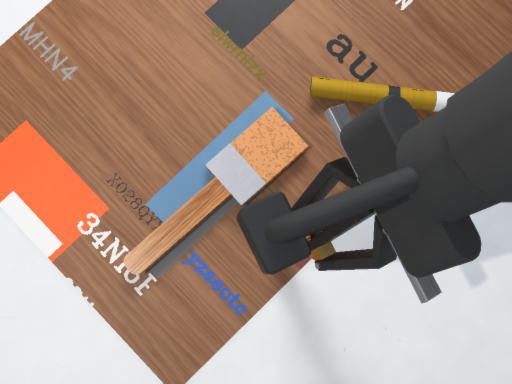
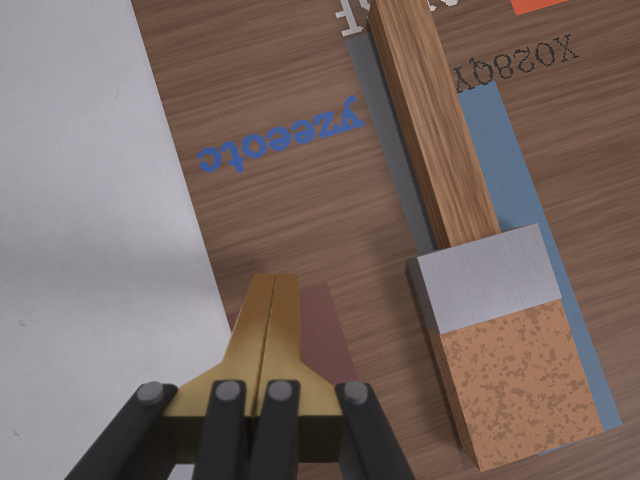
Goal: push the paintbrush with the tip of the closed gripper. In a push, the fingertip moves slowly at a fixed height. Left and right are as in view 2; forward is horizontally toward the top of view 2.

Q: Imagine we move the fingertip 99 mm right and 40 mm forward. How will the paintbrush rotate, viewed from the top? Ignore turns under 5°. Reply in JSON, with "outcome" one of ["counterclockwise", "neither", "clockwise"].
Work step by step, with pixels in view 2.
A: The push goes from (276, 293) to (557, 176).
In view 2, it goes mostly right.
The center of mass is at (470, 246).
The push's line passes above the center of mass.
Pushing right, above the center of mass, turns it clockwise.
Answer: {"outcome": "clockwise"}

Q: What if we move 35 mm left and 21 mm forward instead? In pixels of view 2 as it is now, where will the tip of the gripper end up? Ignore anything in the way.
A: (172, 229)

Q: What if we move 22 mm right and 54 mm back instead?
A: (342, 463)

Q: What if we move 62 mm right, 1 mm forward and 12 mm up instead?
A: (477, 291)
